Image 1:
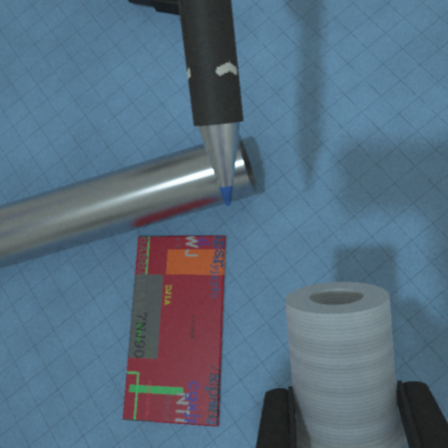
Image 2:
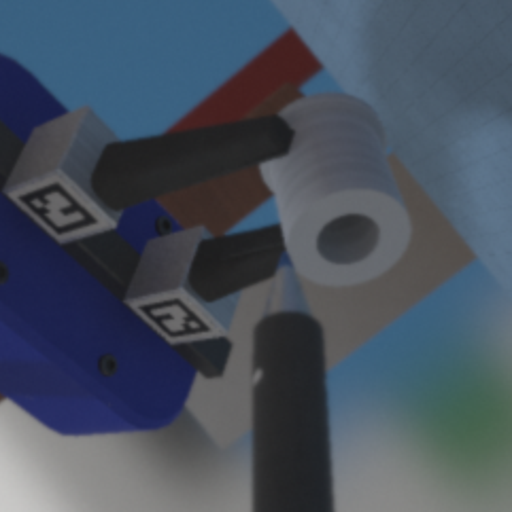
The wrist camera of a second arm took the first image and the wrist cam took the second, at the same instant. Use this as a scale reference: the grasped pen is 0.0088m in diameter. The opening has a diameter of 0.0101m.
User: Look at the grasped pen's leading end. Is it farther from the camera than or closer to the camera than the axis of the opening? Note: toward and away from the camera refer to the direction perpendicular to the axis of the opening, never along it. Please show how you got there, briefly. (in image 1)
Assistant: Image 1: leading end at [228, 205], opening at [336, 296]
Image 2: leading end at [285, 254], opening at [348, 239]
Let g be the gap along the axis, d the offset away from image 1's camera, and s the offset to the right in image 1
s ≈ -18.3 mm
In image 1 it looks 16.9 mm out along the axis: 0.95 g + 0.3 d + 0.03 s = 16.9
In image 2 it looks -8.3 mm across the axis (right is positive): 0.94 d + 0.33 s = -8.3
Solving: g = 19.1 mm, d = -2.4 mm
Final answer: closer

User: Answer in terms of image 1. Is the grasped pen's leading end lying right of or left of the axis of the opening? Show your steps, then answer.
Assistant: Leading end at [228, 205], opening at [336, 296]
Gap along the axis ≈ 19.1 mm
Pushed straight in, it lands at [238, 307]
Its miss has a component of 98.6 px left
Scale that way ≈ 5.37 px/mm
Offset = 98.6 / 5.37 = 18.4 mm
Final answer: left

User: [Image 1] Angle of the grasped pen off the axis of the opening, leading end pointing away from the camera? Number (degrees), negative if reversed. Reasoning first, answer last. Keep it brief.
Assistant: If it were straight, the grasped pen would be seen about 85° from end-on
It's seen about 77° from end-on
Its tail end leans 85 - 77 = 8° closer to the camera, so its leading end points farther from the camera
Final answer: 8
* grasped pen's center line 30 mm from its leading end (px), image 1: [208, 31]
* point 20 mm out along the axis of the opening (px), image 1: [327, 190]
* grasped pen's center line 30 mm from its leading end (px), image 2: [290, 433]
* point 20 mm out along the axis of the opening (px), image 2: [373, 324]
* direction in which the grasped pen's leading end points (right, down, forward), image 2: [0.10, -0.75, 0.65]
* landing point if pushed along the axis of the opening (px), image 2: [268, 175]
